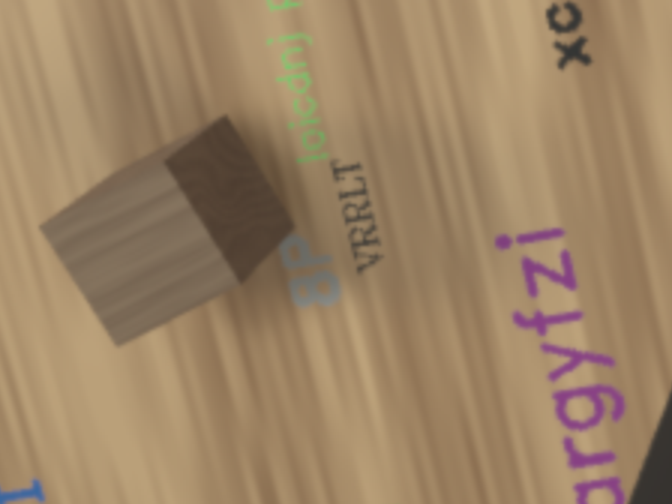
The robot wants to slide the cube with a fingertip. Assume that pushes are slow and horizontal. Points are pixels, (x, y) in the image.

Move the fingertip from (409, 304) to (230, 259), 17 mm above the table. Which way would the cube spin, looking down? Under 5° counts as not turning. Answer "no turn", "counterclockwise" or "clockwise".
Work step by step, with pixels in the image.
In the image, it goes mostly left.
The center of mass is at (173, 226). Projected to the push's height, it's at (157, 240).
The push's line passes through the center of mass.
Pushing left, through the center of mass, slides it with almost no turn.
Answer: no turn
